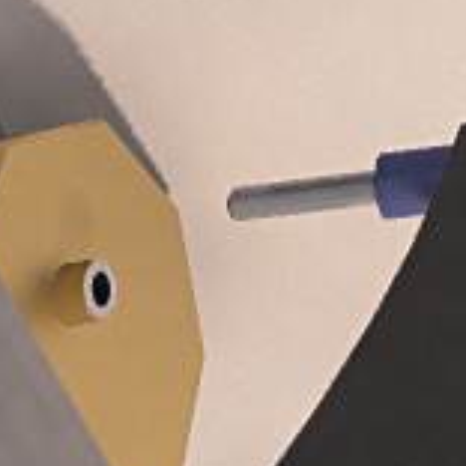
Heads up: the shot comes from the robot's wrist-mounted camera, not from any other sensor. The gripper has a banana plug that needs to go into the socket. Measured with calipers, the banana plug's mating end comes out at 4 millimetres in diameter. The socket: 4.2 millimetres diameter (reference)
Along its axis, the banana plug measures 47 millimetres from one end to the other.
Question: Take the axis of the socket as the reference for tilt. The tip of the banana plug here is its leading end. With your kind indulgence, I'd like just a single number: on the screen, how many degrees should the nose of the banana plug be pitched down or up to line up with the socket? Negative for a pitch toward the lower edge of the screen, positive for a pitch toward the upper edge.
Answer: -4°

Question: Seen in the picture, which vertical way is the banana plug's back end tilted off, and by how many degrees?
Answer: Down, 4°

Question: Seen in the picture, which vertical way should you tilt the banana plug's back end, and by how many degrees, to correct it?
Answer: Up, 4°

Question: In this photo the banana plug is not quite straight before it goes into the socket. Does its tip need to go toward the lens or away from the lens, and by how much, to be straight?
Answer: Away from the lens, 3°

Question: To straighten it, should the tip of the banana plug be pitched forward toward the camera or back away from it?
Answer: The tip should be pitched back away from the camera.

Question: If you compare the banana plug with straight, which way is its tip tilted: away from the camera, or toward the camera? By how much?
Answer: Toward the camera, 3 degrees

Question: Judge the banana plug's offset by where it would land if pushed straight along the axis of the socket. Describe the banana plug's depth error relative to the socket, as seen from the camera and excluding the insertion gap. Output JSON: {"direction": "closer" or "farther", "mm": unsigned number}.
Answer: {"direction": "closer", "mm": 4}

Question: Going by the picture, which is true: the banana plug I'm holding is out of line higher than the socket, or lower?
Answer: higher
